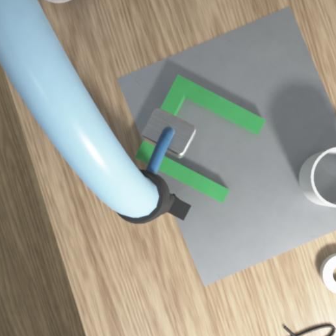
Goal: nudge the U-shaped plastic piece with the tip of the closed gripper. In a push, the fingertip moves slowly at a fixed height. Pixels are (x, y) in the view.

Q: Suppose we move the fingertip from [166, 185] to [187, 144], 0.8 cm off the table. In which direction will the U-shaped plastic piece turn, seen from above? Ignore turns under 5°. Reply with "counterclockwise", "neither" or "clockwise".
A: neither
